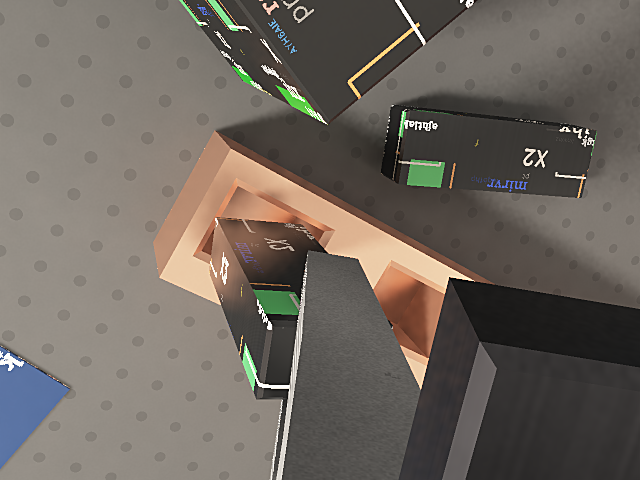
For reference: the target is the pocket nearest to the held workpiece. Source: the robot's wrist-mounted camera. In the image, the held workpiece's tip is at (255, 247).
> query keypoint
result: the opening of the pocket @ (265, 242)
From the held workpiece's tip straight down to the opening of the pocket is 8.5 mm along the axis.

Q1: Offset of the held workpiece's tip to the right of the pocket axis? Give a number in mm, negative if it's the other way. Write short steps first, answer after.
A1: Leading end at (255, 247), pocket at (265, 242)
Gap along the axis ≈ 8.5 mm
Pushed straight in, it lands at (249, 237)
Its miss has a component of 15.8 px to the left
Scale that way ≈ 3.61 px/mm
Offset = 15.8 / 3.61 = 4.4 mm
So: -4.4
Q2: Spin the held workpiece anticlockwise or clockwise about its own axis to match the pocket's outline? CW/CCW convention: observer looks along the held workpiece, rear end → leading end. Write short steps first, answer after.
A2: Across its leading end, its midline runs from (215, 244) to (294, 250)
Matched to the pocket, that would run from (219, 229) to (289, 263)
So it's rolled about 22° anticlockwise
So: clockwise
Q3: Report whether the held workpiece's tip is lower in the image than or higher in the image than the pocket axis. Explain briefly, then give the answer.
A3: Leading end at (255, 247), pocket at (265, 242)
Gap along the axis ≈ 8.5 mm
Pushed straight in, it lands at (249, 237)
Its miss has a component of 6.3 px toward the top of the picture
Scale that way ≈ 3.48 px/mm
Offset = 6.3 / 3.48 = 1.8 mm
So: higher
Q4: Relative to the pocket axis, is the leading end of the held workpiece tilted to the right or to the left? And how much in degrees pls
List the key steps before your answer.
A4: Leading end at (255, 247)
30 mm back along its center line: (279, 287)
If it were straight, that would be at (279, 287)
The difference has a component of 0.0 px to the right
At about 4.39 px/mm, that's 0.0 / 4.39 = 0.0 mm
Its rear end leans asin(0.0 / 30) = 0° that way
So: 0°
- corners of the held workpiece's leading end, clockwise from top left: (218, 219), (297, 226), (290, 273), (212, 268)
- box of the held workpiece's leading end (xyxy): [212, 219, 297, 273]
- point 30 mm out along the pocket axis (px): (290, 280)
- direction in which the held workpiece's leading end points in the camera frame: [-0.27, -0.29, 0.92]
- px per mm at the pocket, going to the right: 3.6
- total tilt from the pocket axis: 0°
